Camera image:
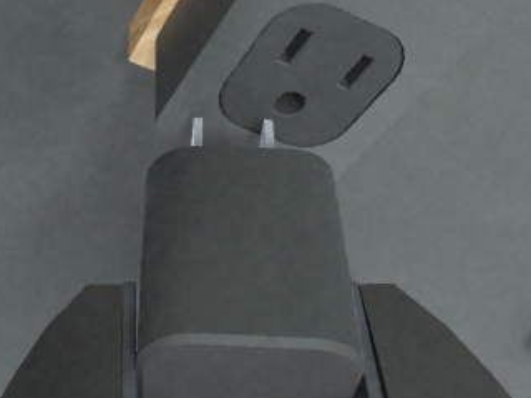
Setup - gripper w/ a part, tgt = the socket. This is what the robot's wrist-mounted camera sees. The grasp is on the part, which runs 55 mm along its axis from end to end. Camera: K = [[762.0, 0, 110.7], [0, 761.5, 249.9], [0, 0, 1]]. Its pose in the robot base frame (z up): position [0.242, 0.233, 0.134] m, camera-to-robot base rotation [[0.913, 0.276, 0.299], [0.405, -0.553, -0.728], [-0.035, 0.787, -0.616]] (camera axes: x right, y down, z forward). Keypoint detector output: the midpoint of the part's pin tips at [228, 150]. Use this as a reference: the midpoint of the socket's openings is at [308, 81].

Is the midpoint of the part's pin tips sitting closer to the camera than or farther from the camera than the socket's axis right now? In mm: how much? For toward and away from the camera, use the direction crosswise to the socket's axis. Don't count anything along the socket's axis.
10.9 mm farther

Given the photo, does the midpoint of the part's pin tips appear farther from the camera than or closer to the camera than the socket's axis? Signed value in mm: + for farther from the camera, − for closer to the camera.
10.9

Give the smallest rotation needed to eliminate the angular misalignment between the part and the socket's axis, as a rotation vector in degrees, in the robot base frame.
[0, 2, 0]

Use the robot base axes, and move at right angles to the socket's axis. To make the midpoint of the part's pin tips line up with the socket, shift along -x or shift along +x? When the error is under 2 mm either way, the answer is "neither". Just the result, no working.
+x

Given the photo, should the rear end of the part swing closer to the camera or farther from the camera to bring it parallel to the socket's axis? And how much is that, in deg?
1.4 degrees farther

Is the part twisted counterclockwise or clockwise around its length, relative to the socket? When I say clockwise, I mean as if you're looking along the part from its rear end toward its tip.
Counterclockwise

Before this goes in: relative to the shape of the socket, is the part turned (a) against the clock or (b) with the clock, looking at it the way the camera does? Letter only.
a

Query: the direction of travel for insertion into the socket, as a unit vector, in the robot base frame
[0.00, 0.00, -1.00]

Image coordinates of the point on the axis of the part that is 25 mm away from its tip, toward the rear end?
[232, 252]

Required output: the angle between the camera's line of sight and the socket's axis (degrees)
40.8

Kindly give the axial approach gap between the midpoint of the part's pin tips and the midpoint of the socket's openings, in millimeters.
2.9

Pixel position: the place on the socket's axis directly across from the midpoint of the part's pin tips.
[310, 92]

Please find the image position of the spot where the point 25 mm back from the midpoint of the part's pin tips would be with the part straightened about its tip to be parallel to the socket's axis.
[237, 253]

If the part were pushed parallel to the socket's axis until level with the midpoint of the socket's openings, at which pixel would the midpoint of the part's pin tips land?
[227, 140]

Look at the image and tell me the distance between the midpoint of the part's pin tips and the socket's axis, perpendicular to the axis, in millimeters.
19.3
